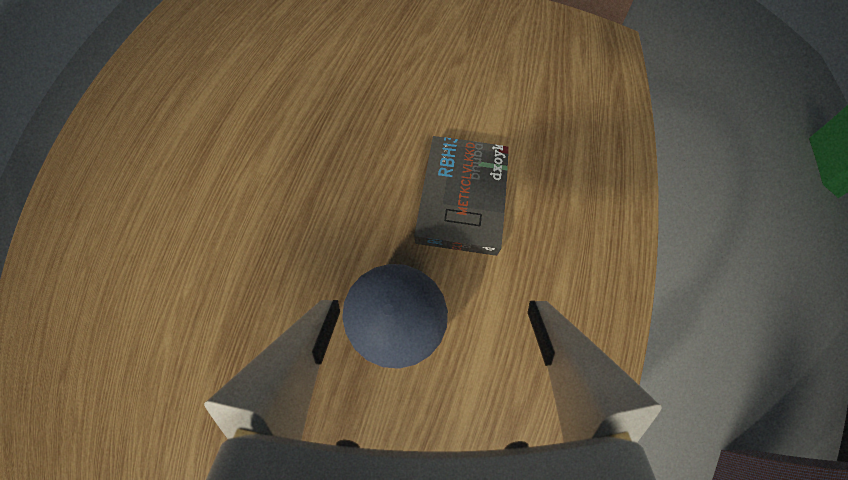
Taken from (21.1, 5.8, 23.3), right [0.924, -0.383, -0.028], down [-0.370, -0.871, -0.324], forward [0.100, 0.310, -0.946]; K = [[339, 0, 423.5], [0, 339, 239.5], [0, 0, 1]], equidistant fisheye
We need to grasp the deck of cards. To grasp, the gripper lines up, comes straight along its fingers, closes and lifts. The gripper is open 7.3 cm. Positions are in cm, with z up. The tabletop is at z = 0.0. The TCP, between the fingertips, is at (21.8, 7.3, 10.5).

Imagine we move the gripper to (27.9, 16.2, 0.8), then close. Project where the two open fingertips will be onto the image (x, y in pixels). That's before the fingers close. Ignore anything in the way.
(414, 182) and (510, 183)

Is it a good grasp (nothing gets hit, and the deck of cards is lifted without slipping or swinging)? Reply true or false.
true

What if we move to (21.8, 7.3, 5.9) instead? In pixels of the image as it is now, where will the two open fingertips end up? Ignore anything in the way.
(363, 318) and (504, 318)

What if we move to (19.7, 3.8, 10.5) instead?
(322, 409) and (516, 413)
